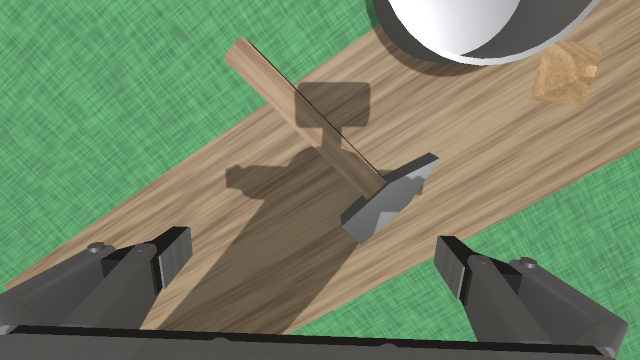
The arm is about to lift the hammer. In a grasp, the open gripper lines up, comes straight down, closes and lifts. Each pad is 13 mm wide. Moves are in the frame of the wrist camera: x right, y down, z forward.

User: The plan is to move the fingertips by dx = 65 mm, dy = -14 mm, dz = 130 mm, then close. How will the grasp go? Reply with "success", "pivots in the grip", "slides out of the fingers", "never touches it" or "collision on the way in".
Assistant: success

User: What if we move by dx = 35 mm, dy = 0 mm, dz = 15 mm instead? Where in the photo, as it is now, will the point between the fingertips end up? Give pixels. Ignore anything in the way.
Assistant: [390, 238]

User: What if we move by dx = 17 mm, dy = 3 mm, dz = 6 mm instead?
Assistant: [354, 249]

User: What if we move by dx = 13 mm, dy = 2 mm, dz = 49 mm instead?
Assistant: [337, 229]

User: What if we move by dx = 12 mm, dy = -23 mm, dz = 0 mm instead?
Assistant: [341, 188]
